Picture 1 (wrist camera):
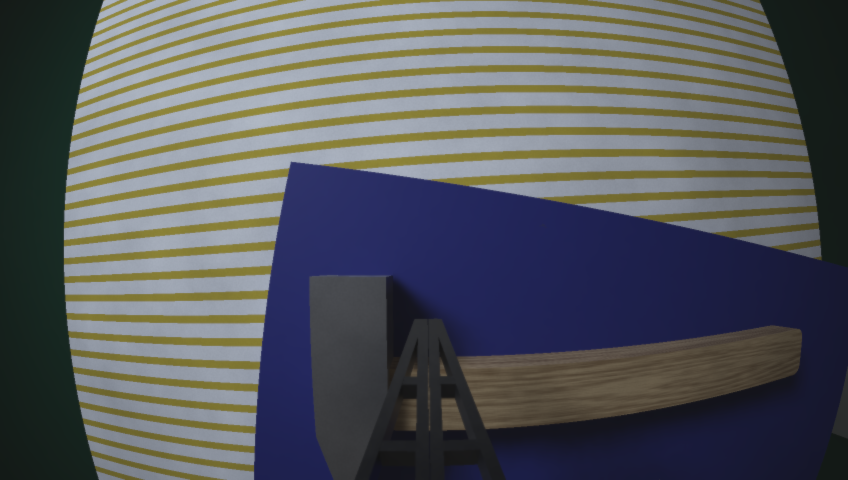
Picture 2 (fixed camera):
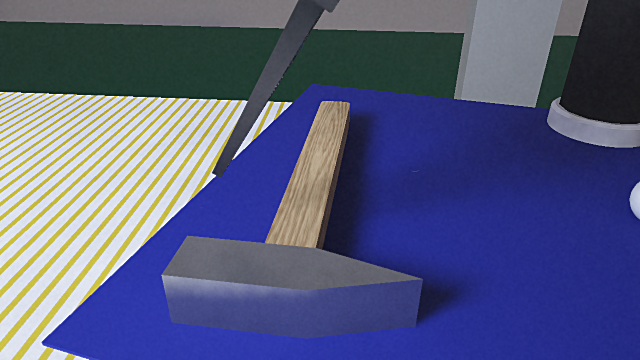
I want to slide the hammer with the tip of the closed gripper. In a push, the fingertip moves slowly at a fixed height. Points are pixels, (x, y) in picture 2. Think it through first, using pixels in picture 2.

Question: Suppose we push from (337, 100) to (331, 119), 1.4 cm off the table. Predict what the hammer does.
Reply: Center of mass: (279, 268)
Looking along the push, its line passes 0.2 cm left of the center of mass.
That leaves almost no lever to turn it.
Answer: It slides along with almost no turn.
